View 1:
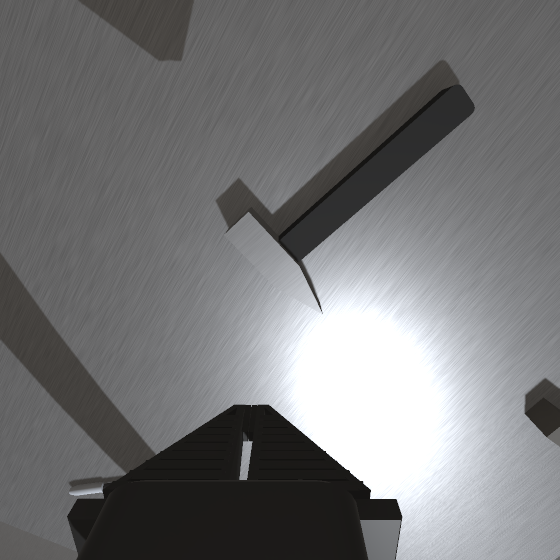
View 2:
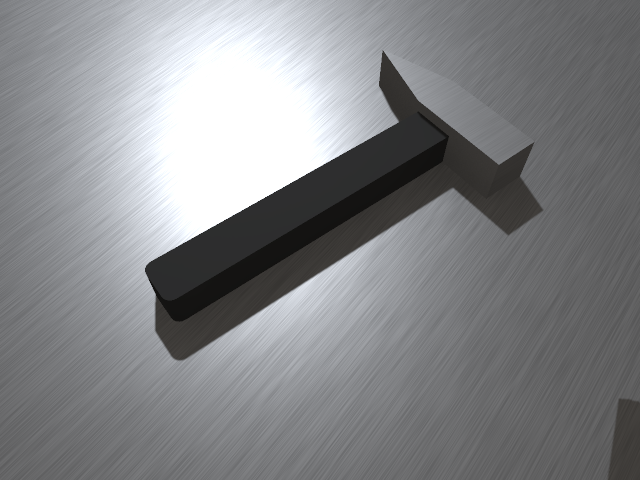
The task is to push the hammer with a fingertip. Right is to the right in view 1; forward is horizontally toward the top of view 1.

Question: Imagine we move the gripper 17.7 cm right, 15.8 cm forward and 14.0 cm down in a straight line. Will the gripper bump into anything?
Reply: No.
